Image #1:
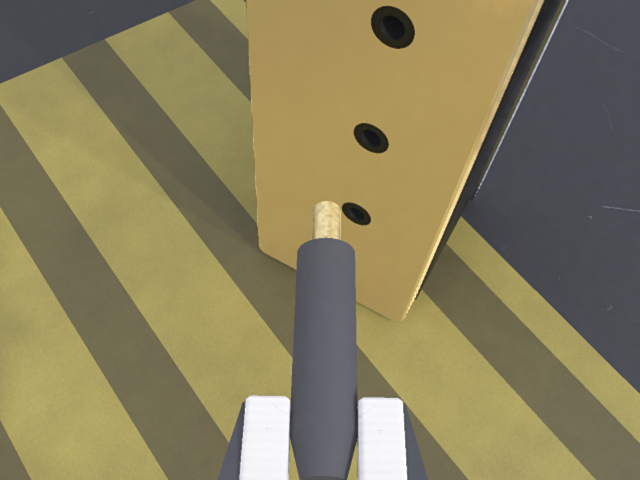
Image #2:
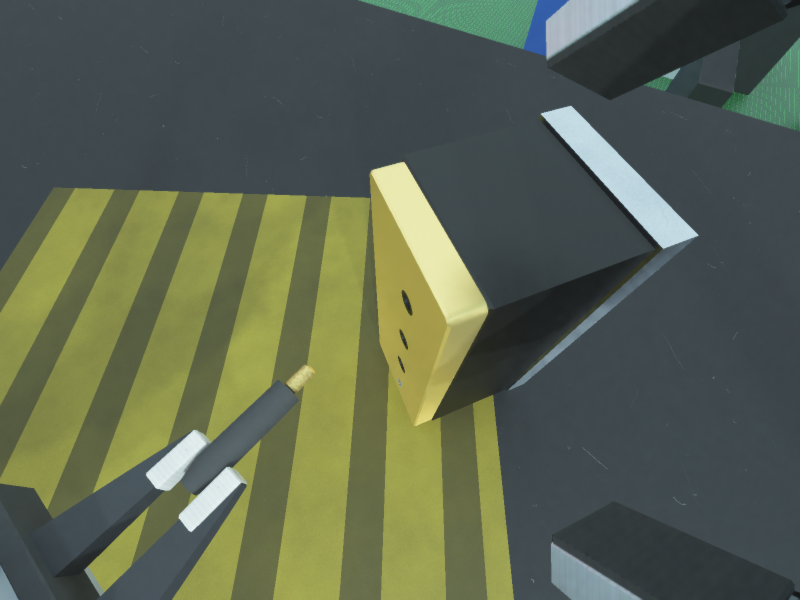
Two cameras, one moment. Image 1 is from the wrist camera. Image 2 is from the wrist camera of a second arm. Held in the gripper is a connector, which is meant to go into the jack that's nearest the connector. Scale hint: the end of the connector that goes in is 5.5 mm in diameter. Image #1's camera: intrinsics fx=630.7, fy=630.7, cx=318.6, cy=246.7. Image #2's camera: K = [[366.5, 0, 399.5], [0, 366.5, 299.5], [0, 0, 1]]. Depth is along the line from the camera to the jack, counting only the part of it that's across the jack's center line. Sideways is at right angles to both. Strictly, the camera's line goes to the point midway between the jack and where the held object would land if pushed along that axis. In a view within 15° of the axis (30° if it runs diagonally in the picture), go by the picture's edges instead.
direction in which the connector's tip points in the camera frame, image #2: [0.64, -0.64, 0.43]
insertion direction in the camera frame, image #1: [0.49, -0.74, 0.46]
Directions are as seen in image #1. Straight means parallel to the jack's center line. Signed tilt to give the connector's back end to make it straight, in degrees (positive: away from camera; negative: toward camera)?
+12.7°
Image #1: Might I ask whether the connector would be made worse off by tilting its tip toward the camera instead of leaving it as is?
No
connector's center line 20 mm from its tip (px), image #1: [325, 296]
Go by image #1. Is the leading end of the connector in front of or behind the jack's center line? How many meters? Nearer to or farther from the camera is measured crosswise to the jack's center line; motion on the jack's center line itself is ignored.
0.007 m behind
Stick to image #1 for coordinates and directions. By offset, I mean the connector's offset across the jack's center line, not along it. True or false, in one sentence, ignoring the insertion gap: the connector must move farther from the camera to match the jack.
False, it must not move farther from the camera.
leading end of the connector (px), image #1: [326, 206]
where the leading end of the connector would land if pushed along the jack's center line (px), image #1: [415, 76]
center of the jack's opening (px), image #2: [407, 302]
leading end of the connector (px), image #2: [311, 368]
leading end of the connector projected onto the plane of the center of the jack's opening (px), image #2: [413, 330]
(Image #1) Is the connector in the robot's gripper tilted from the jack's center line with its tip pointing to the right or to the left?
left
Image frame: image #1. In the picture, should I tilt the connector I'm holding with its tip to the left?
No
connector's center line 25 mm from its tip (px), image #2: [257, 420]
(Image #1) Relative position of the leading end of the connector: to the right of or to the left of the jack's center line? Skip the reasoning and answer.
right
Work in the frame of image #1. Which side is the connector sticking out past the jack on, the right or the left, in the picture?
right
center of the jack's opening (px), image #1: [392, 27]
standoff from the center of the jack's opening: 0.042 m
